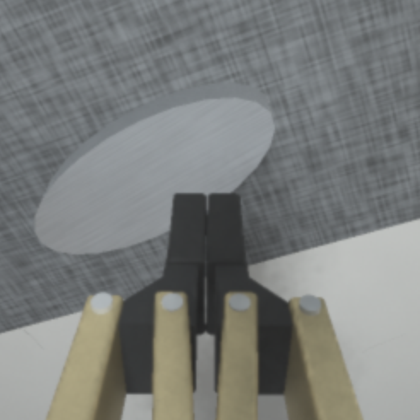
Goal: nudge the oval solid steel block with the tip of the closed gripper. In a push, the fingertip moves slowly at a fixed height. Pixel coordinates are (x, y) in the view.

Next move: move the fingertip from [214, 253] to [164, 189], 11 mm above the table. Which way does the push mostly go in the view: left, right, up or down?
up

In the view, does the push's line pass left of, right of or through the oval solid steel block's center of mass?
Through it

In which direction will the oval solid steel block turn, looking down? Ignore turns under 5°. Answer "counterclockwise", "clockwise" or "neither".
neither
